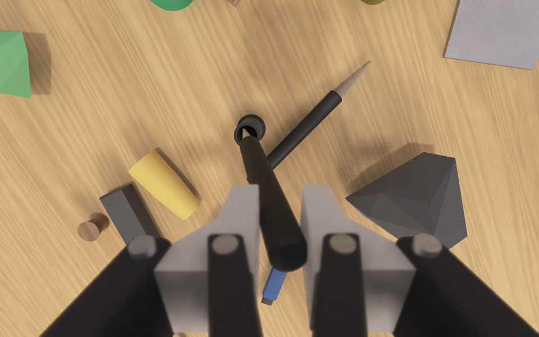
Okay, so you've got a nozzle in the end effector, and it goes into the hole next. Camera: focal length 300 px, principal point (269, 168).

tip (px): (243, 129)
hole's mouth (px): (246, 135)
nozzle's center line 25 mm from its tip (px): (249, 143)
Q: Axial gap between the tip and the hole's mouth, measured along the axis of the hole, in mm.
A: Hard to tell when looking along the axis: roughly 0 to 10 mm. A side view would settle it.
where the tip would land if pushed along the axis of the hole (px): (245, 128)
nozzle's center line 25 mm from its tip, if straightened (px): (237, 137)
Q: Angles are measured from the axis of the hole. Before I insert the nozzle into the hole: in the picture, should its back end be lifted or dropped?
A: Lifted
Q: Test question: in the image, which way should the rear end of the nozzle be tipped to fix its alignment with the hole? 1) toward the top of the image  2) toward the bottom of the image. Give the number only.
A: 1
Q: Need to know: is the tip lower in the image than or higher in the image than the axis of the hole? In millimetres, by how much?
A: 4.2 mm higher
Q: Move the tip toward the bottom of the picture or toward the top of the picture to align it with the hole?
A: down
